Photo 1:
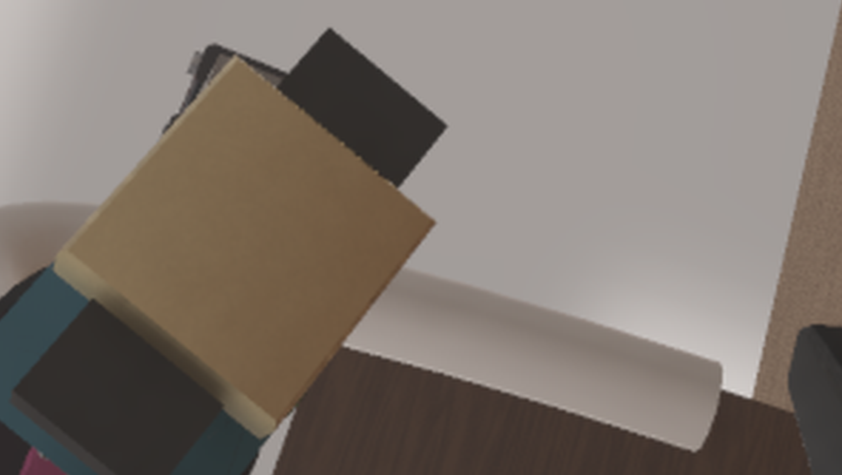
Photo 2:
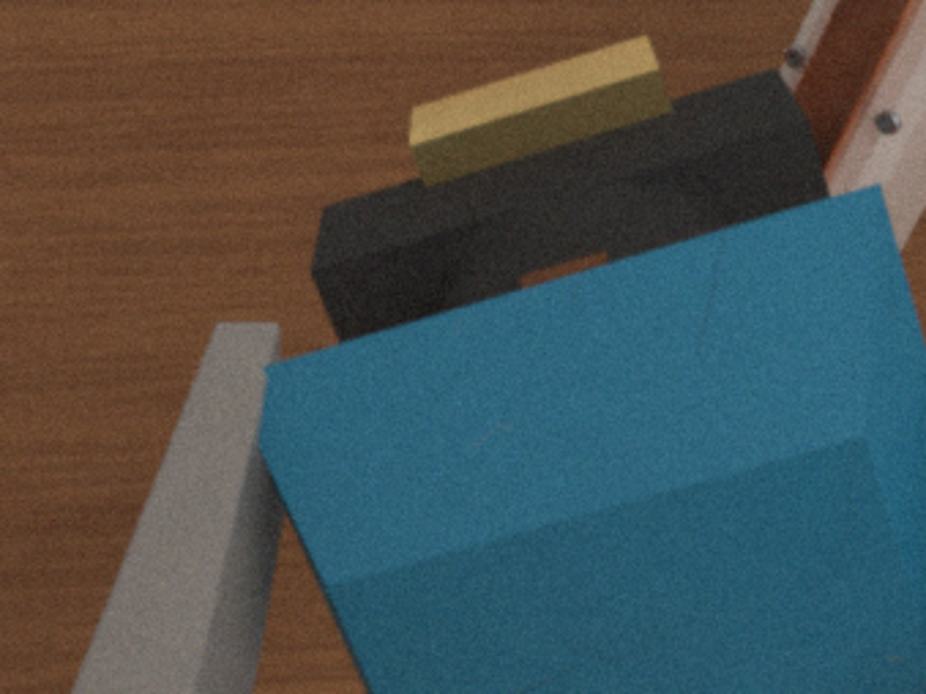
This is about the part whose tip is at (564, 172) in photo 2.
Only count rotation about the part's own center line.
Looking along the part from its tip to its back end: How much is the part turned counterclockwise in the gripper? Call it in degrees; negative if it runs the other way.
-19
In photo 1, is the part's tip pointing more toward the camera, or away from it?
toward
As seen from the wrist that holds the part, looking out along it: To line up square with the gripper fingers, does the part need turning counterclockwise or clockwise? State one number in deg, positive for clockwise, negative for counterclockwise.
19
